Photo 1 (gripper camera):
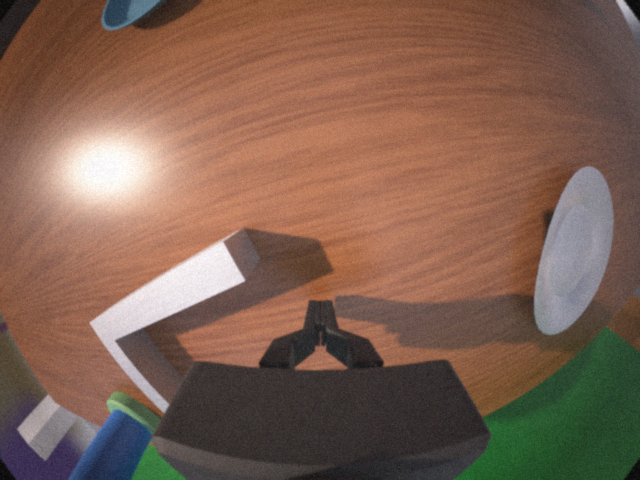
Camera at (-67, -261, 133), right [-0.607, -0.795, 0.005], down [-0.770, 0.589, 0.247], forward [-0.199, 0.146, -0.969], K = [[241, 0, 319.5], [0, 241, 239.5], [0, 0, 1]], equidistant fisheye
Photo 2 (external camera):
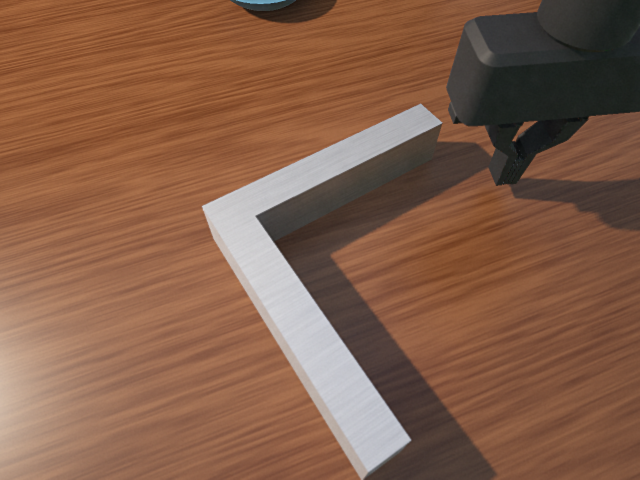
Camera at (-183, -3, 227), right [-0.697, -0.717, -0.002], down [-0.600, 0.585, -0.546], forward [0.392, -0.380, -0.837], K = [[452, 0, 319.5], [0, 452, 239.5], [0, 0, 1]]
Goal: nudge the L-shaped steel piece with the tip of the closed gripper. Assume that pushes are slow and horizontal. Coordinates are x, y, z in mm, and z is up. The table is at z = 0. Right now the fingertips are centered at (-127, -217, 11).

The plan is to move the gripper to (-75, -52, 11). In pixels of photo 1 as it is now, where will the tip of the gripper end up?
(134, 353)

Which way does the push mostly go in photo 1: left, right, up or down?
left

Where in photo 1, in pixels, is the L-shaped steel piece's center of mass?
(160, 348)

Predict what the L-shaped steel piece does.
It slides along with almost no turn.
